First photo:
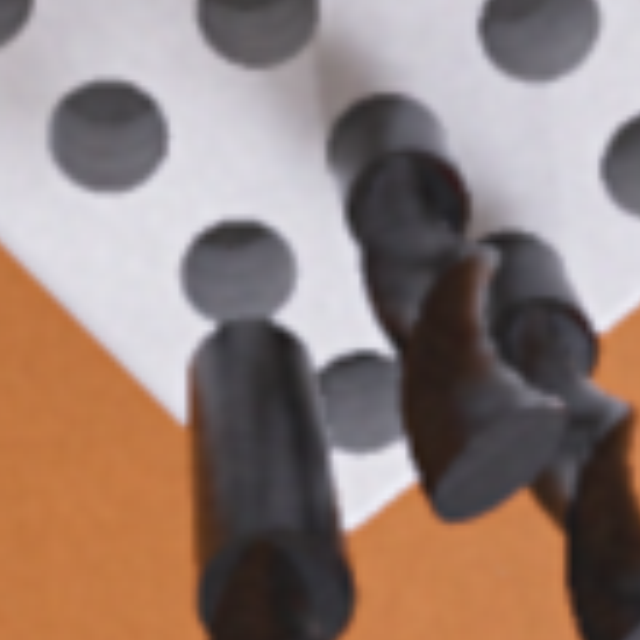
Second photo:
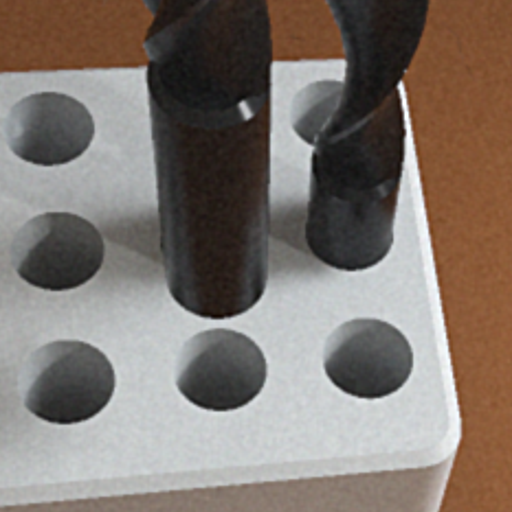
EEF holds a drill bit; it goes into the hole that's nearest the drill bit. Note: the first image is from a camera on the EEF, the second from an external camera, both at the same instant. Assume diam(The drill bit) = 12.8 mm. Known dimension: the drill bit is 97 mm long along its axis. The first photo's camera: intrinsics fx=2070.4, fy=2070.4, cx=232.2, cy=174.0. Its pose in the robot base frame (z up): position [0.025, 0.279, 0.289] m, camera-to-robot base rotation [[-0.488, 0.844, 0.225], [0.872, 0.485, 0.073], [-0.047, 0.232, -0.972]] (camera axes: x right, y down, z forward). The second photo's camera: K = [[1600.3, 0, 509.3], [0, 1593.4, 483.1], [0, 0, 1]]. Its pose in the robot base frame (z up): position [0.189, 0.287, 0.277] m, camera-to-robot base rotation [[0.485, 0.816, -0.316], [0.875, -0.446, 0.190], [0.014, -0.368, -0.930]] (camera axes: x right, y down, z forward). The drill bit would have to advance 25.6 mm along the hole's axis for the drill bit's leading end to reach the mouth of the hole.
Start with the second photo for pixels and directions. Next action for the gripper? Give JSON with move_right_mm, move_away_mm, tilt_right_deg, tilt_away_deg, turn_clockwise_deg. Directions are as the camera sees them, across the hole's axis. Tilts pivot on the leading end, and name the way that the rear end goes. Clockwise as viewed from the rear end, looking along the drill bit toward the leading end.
{"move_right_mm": 0.1, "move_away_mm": 0.0, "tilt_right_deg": 0, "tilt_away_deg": 0, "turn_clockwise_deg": 0}
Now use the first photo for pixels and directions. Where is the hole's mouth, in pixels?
(238, 273)
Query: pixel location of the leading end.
(250, 371)
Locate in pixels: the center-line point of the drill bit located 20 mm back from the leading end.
(261, 467)
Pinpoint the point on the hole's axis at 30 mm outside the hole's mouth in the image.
(253, 391)
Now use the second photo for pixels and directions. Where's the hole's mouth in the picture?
(220, 369)
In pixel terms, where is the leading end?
(216, 279)
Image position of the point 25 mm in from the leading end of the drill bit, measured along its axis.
(212, 170)
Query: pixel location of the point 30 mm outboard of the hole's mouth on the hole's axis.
(216, 262)
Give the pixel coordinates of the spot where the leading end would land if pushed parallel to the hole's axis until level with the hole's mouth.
(219, 369)
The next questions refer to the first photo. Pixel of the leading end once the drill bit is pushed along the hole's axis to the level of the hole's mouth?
(238, 273)
